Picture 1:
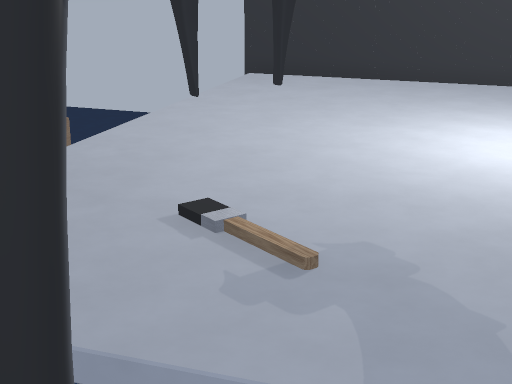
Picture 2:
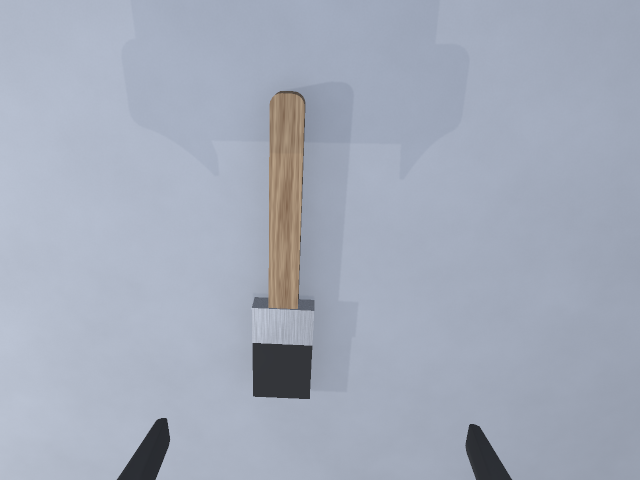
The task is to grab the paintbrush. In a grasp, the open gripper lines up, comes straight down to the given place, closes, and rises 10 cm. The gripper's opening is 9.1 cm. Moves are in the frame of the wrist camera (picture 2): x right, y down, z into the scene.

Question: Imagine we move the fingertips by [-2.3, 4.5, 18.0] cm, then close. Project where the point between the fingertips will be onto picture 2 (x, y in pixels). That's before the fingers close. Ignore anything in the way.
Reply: [286, 389]

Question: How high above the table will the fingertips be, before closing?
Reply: 0.4 cm

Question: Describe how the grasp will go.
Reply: It's held firmly, and lifts cleanly.

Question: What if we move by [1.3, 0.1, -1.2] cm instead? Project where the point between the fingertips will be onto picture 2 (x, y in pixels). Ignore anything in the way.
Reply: [364, 454]

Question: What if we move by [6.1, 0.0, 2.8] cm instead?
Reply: [484, 400]

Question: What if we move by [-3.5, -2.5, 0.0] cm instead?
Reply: [203, 349]

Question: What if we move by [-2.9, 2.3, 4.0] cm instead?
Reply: [244, 449]
